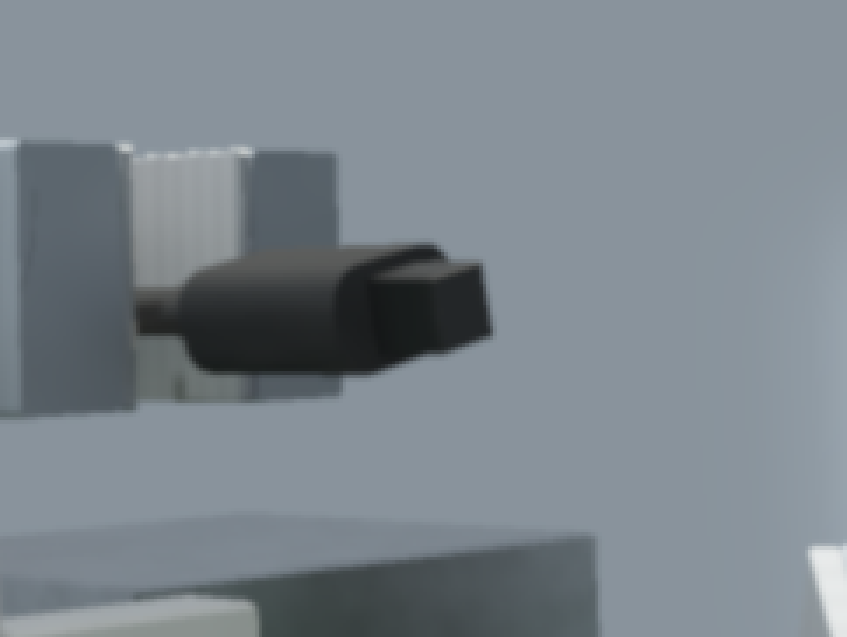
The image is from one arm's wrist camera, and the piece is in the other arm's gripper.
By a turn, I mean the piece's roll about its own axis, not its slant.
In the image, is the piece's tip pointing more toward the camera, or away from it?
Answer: Toward
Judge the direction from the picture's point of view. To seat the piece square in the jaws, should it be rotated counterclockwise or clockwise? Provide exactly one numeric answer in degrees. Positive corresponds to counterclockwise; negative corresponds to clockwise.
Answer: -12
